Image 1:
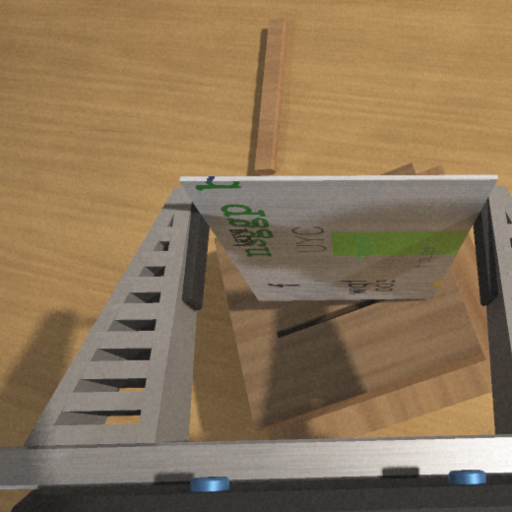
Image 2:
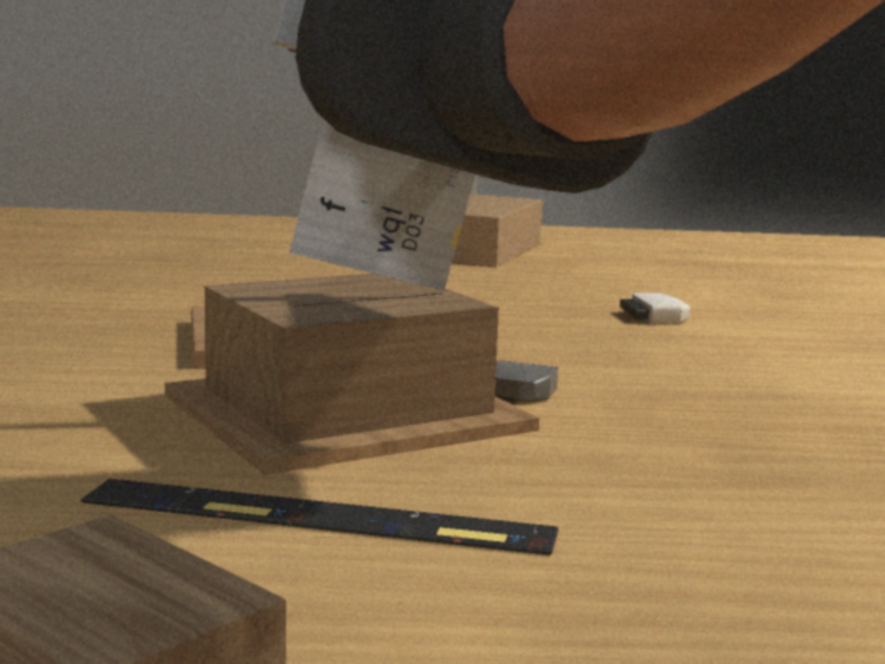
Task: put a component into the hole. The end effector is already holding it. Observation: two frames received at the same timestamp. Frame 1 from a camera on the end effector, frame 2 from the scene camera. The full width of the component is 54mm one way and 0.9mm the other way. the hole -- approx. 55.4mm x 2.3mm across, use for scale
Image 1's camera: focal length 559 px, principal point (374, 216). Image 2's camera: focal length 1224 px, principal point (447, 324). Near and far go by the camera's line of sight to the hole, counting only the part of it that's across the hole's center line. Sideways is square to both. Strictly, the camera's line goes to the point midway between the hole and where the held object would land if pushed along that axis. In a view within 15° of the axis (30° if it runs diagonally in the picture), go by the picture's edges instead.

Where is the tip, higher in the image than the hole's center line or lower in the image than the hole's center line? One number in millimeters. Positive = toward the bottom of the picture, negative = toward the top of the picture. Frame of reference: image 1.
-0.9
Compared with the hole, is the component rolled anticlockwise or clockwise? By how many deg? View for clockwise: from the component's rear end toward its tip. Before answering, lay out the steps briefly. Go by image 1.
Across its tip, its midline runs from (263, 299) to (427, 297)
Matched to the hole, that would run from (265, 322) to (423, 275)
So it's rolled about 16° clockwise
=> Clockwise, 16°
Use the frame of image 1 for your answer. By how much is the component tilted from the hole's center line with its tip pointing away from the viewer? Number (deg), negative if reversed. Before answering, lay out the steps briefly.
Tip at (346, 298)
50 mm back along its center line: (343, 246)
If it were straight, that would be at (289, 263)
The difference has a component of 34.5 px toward the viewer
At about 4.03 px/mm, that's 34.5 / 4.03 = 8.6 mm
Its rear end leans asin(8.6 / 50) = 10° that way, so its tip points away from the viewer
=> 10
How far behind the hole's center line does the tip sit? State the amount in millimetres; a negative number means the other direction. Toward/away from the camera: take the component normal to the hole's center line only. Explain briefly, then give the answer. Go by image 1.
Image 1: tip at (346, 298), hole at (354, 307)
Image 2: tip at (368, 272), hole at (369, 299)
Let g be the gap along the axis, d the offset away from image 1's camera, and s the offset downward in image 1
s ≈ -0.9 mm
In image 1 it looks 3.7 mm out along the axis: 0.29 g + 0.96 d + 0.01 s = 3.7
In image 2 it looks 9.1 mm out along the axis: 0.98 g + 0.08 d - 0.19 s = 9.1
Solving: g = 9.0 mm, d = 1.1 mm
=> 1.1
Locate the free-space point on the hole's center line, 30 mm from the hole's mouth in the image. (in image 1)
(328, 291)
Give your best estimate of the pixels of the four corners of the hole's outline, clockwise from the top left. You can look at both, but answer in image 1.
(276, 331), (433, 275), (435, 281), (278, 338)
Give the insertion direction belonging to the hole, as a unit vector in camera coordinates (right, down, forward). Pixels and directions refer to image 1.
[0.21, 0.30, 0.93]
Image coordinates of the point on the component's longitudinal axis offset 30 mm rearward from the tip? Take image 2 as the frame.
(391, 183)
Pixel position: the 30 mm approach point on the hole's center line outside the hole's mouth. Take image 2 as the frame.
(371, 209)
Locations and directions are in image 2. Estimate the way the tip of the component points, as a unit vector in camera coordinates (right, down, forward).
[-0.26, 0.96, 0.09]
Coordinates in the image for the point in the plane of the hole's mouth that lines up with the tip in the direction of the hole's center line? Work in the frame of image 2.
(367, 298)
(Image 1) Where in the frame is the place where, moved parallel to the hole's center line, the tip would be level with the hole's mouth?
(353, 302)
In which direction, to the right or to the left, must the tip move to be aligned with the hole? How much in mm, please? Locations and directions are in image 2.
Right, 0.7 mm
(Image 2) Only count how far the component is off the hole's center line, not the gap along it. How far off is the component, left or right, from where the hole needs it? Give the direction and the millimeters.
0.7 mm left
